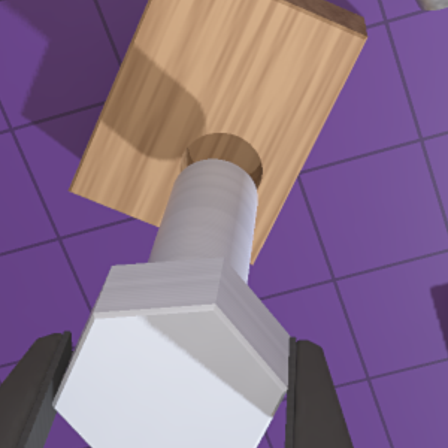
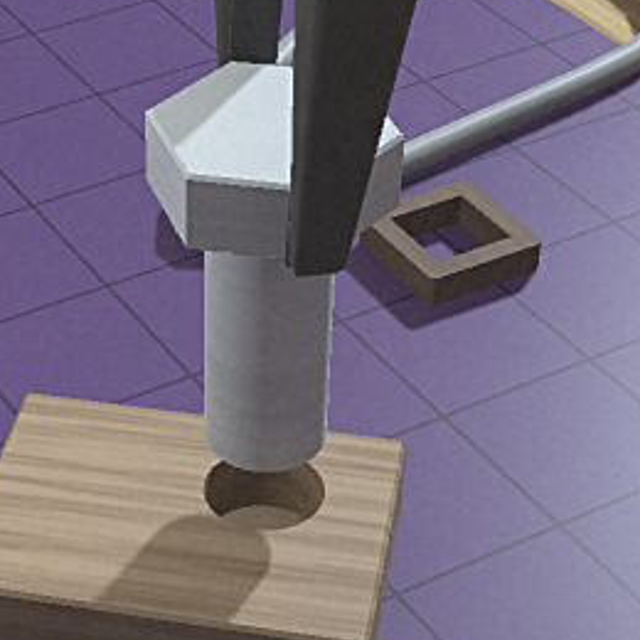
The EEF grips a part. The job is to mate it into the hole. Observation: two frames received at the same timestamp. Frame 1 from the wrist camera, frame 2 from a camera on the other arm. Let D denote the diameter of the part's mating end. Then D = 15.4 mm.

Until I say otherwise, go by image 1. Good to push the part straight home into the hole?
Yes. It's lined up and straight, so slide it straight in.
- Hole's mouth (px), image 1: (221, 170)
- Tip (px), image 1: (214, 198)
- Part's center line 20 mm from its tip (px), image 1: (198, 268)
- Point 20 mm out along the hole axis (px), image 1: (207, 231)
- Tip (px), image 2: (265, 431)
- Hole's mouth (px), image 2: (264, 489)
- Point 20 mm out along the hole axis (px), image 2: (267, 367)
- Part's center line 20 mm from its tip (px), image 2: (268, 304)
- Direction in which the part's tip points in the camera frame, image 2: [0.03, 0.79, 0.62]
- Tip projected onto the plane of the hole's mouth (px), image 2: (263, 489)
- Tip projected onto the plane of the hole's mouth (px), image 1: (220, 170)
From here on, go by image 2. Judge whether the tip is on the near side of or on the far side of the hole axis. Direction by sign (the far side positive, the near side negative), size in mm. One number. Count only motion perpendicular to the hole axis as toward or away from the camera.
-0.1
